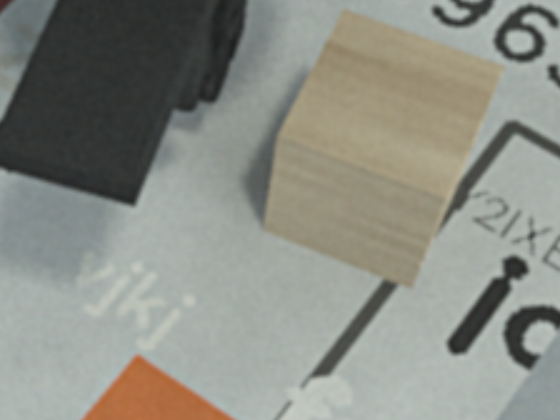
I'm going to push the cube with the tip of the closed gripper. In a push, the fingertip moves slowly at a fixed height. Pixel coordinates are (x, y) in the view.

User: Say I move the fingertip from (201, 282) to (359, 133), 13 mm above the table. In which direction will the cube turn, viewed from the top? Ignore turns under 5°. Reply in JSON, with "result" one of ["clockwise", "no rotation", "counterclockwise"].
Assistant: {"result": "clockwise"}
